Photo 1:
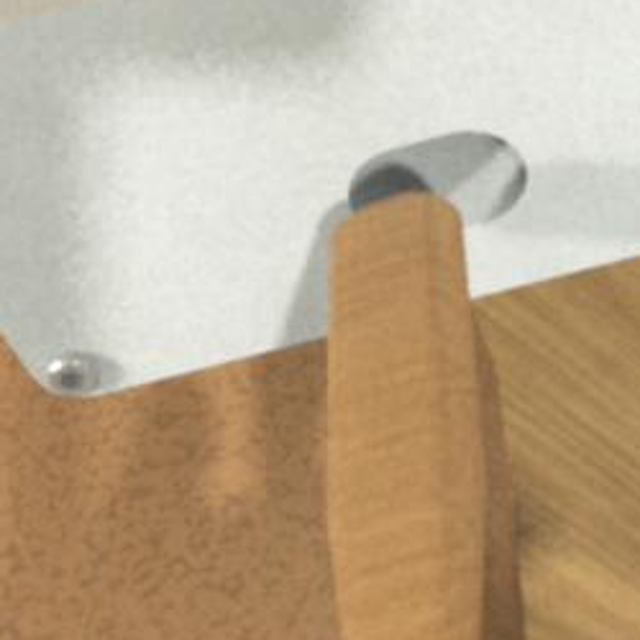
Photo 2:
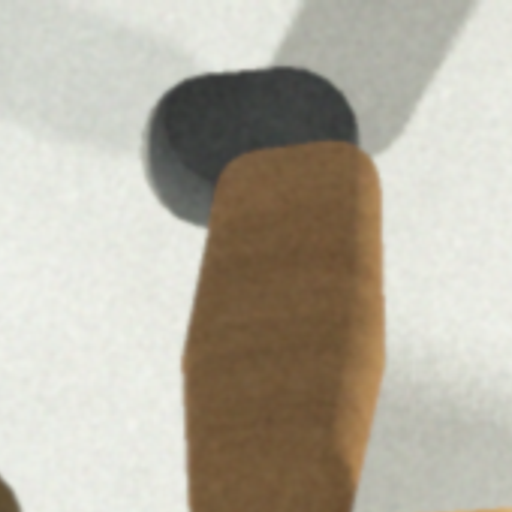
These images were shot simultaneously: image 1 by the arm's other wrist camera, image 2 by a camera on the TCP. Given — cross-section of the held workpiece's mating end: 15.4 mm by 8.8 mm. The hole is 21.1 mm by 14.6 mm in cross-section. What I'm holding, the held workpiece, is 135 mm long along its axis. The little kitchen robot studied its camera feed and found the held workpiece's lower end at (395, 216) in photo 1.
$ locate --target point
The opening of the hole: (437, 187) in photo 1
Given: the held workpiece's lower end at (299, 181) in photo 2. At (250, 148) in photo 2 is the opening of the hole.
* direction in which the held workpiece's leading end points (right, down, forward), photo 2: [0.07, -0.51, 0.86]
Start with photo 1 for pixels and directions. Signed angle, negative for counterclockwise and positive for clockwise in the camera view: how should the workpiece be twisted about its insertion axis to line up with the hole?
3°
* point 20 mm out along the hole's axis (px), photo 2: (243, 173)
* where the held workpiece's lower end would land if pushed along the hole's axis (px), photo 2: (299, 173)
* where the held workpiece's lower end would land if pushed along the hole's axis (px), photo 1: (392, 180)
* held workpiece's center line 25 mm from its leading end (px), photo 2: (291, 265)
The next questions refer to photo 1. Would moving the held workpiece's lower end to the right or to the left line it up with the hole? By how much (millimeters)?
5 mm right
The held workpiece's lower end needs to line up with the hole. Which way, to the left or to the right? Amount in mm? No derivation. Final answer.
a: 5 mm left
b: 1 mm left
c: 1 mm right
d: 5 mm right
d
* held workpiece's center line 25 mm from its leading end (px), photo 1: (400, 351)
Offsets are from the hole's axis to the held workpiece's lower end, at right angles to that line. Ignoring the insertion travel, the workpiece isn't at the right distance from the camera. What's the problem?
It's too close to the camera.
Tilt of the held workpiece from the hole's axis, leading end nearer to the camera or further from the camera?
further
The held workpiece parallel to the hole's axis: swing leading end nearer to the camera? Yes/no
yes
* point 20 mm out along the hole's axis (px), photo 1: (448, 309)
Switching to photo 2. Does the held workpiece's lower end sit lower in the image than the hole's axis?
yes
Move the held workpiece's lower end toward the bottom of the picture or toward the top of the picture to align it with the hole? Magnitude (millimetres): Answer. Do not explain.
2 mm up
